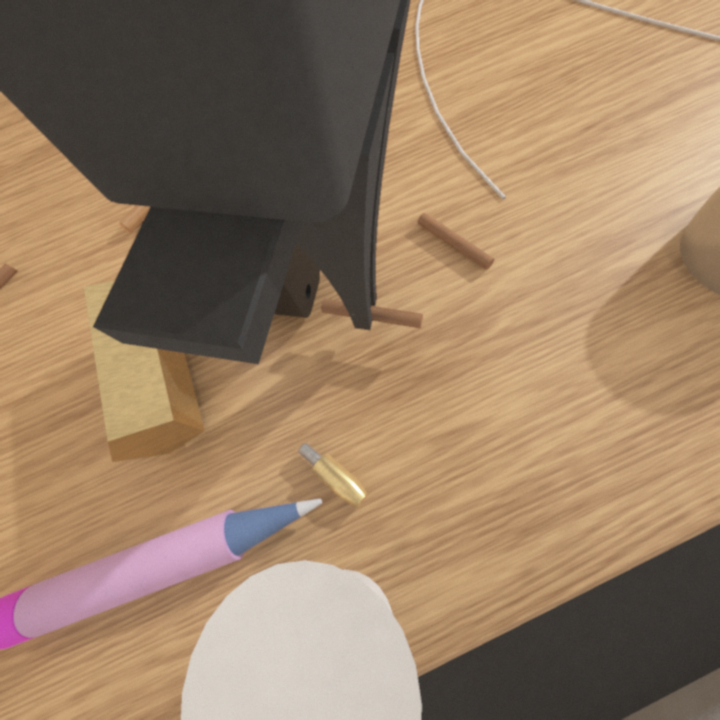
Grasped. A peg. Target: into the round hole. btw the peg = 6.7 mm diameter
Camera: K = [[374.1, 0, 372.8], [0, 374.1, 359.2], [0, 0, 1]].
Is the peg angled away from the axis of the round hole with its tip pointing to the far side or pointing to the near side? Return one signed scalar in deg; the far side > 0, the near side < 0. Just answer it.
1
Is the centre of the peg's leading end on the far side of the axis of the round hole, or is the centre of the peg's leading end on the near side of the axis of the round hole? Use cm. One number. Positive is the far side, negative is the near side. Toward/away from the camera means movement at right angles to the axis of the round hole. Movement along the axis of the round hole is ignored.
-0.83
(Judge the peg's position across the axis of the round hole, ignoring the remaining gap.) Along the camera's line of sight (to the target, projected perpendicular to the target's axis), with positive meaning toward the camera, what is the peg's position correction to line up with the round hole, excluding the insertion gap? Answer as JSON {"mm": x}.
{"mm": -8.3}
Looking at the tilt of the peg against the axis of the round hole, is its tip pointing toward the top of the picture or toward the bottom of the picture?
up
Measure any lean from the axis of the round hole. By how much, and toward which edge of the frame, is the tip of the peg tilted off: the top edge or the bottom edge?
3° toward the top edge
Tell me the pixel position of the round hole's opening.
(308, 291)
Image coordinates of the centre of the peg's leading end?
(323, 305)
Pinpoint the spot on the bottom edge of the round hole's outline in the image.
(307, 298)
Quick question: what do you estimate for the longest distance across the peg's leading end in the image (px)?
14 px
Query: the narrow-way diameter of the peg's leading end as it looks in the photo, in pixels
5 px
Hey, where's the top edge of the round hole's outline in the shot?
(308, 283)
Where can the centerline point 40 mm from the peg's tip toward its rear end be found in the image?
(408, 319)
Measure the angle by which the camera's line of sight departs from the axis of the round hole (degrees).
69°
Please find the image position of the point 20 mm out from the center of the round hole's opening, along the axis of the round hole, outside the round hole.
(347, 295)
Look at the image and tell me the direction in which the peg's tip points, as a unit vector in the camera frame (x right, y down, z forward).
[-0.97, -0.18, 0.19]
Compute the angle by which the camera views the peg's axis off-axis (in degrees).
70°
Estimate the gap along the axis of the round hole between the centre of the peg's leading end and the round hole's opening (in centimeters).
1.12 cm
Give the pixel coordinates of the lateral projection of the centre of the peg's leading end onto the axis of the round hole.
(330, 293)
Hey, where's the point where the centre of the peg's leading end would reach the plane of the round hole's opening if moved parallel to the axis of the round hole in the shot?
(301, 303)
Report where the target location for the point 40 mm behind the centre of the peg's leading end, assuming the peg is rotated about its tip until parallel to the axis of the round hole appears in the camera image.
(409, 314)
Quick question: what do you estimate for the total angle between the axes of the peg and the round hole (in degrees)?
3°
